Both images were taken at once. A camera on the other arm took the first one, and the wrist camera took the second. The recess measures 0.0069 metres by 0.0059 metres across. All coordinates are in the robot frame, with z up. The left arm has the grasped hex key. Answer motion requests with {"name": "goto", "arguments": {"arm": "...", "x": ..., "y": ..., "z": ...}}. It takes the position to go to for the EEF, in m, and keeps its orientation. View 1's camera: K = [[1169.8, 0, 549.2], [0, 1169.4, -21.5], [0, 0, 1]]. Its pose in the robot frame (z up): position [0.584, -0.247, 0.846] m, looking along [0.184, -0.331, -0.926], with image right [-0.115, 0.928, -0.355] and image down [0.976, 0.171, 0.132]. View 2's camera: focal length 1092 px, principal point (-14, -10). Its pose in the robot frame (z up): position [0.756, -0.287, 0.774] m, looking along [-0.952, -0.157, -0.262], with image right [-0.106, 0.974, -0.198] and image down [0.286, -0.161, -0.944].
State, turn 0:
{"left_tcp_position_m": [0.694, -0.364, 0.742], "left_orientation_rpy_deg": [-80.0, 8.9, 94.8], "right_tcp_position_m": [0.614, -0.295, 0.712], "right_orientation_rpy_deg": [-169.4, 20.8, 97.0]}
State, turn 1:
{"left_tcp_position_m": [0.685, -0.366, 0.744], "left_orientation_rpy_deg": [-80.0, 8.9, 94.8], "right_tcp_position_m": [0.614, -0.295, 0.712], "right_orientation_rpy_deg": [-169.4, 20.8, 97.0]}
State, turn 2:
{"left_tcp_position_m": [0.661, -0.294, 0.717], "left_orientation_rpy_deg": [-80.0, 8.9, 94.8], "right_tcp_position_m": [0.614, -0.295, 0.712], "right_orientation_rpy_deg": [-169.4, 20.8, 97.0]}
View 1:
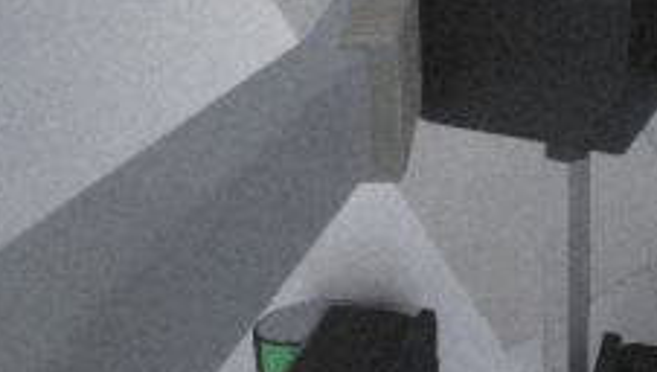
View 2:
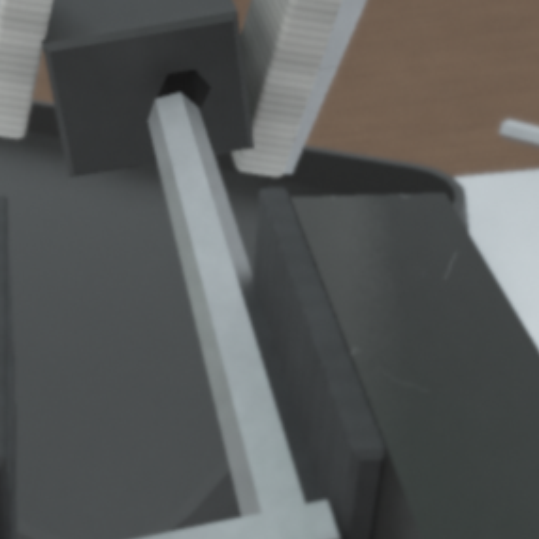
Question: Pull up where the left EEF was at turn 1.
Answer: [0.685, -0.366, 0.744]
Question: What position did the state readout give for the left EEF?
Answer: [0.661, -0.294, 0.717]
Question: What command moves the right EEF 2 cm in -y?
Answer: {"name": "goto", "arguments": {"arm": "right", "x": 0.614, "y": -0.315, "z": 0.712}}
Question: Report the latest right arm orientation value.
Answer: [-169.4, 20.8, 97.0]
